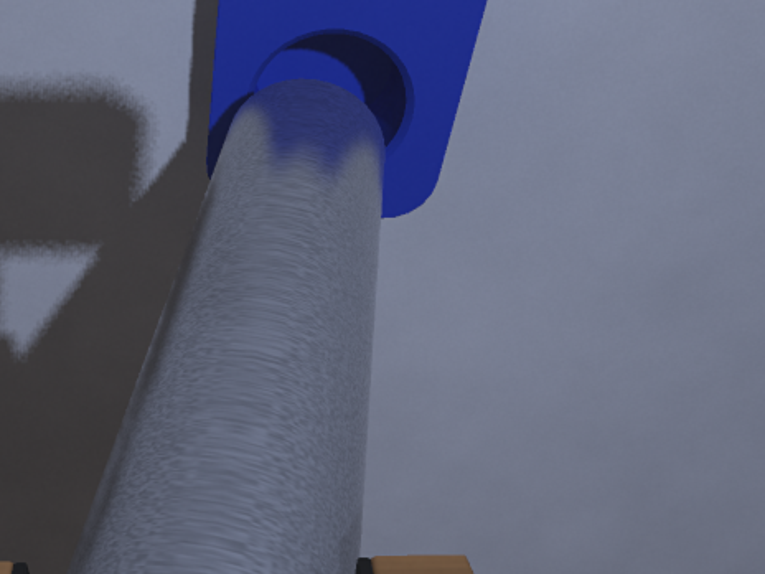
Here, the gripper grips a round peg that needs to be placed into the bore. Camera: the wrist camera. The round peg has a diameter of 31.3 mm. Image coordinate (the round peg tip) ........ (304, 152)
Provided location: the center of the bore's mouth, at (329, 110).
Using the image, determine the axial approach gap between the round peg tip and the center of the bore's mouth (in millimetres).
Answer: 16.0 mm
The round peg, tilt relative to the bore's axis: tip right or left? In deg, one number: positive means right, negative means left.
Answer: 8
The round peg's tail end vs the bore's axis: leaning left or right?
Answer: Left
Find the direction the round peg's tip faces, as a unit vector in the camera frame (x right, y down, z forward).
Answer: [0.18, -0.61, 0.77]
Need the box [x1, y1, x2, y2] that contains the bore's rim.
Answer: [252, 36, 406, 176]
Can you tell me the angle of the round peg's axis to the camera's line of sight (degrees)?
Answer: 30°
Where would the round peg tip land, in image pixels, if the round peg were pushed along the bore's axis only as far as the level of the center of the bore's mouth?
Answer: (301, 115)
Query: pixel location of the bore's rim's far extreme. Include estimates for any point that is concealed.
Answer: (336, 176)
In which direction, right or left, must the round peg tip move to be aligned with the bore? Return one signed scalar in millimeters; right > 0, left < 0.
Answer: 5.9
